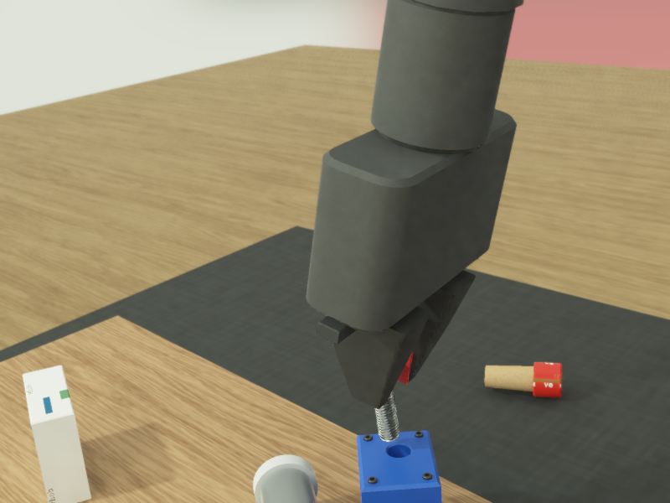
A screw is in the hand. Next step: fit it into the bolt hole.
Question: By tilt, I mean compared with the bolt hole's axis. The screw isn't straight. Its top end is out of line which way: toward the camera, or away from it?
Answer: toward
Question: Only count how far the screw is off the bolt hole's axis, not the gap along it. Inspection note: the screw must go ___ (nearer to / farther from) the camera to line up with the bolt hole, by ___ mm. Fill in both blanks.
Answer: Nearer to, 3 mm
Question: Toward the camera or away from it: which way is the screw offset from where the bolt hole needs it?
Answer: Away
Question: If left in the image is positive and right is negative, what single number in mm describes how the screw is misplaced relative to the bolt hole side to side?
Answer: +4 mm
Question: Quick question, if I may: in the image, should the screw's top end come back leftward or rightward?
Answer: It should come back 4° rightward.
